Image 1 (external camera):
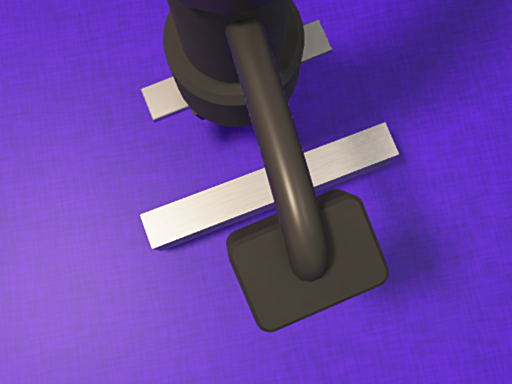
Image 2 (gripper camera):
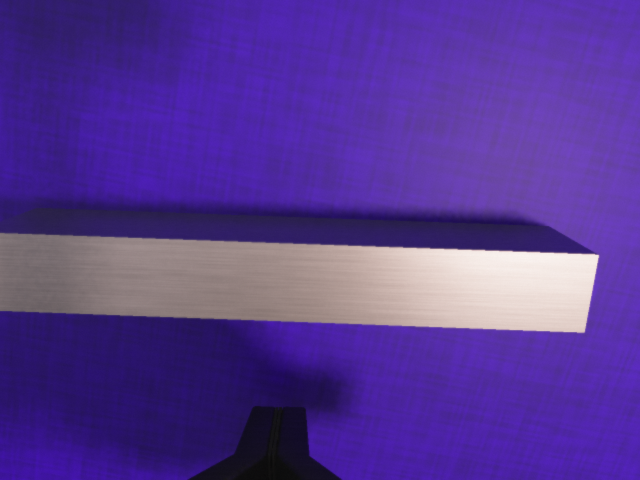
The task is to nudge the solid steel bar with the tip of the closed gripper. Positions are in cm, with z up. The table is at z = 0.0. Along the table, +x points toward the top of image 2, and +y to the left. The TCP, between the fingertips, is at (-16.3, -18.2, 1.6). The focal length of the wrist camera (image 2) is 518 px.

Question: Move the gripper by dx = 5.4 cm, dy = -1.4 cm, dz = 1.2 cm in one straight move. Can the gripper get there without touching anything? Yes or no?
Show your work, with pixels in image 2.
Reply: Path of the gripper's tip: (279, 436) to (321, 290)
Height above the table: 1.6 cm to 2.7 cm
After 3.8 cm, a finger hits the solid steel bar at (334, 322).
Answer: No
